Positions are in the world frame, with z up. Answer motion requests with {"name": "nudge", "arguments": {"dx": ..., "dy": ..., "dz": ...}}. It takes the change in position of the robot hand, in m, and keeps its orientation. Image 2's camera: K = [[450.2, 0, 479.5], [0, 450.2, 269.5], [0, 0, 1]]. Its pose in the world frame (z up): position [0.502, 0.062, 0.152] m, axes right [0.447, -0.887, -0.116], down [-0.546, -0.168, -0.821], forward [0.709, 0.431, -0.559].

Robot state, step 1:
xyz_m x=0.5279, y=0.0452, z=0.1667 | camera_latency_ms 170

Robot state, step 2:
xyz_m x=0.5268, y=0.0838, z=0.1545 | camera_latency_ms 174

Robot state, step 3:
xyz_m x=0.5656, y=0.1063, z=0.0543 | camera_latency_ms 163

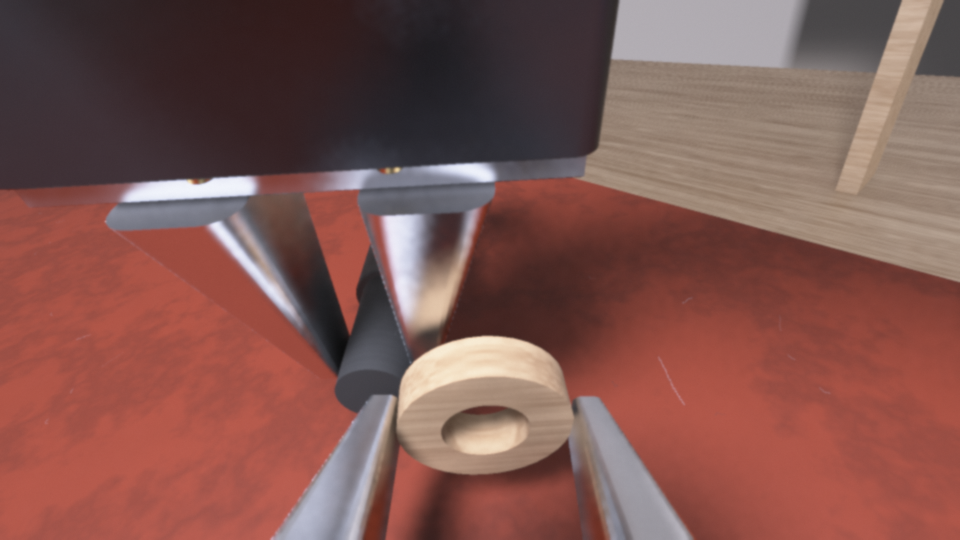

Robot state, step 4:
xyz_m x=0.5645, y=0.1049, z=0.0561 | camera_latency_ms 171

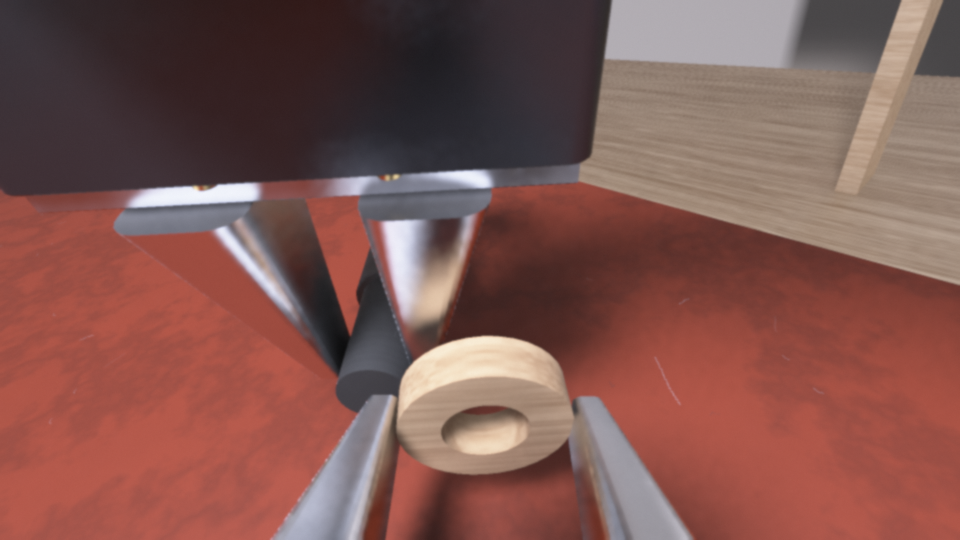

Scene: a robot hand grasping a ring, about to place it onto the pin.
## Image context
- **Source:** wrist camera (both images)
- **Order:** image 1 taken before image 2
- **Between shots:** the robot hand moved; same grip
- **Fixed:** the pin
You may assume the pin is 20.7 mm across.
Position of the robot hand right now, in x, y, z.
x=0.5645, y=0.1049, z=0.0561

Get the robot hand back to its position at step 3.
{"name": "nudge", "arguments": {"dx": 0.0011, "dy": 0.0014, "dz": -0.0018}}

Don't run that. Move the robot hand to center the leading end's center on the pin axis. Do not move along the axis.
{"name": "nudge", "arguments": {"dx": -0.0142, "dy": 0.0275, "dz": -0.0011}}
